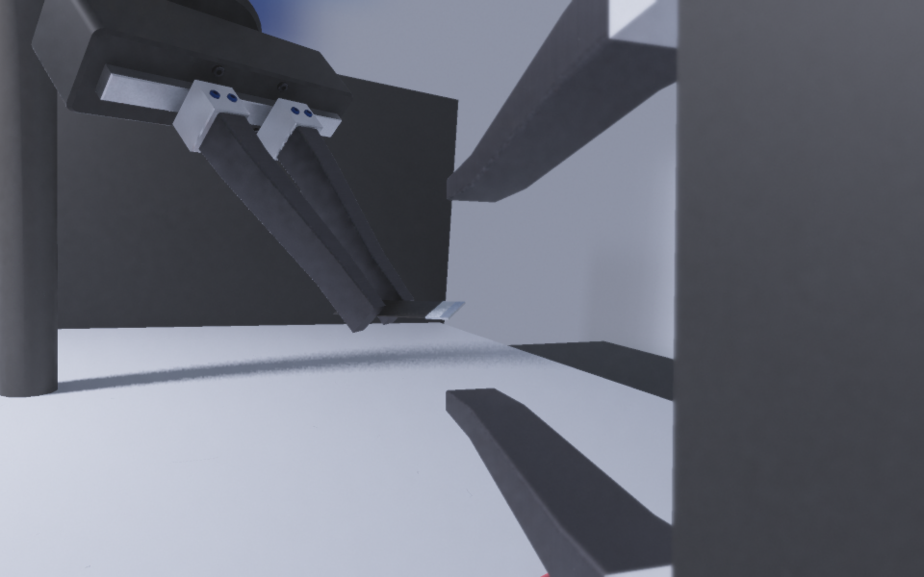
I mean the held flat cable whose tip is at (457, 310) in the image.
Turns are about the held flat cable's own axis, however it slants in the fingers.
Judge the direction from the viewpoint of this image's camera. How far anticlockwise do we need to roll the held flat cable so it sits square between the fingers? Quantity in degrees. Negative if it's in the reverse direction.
-19
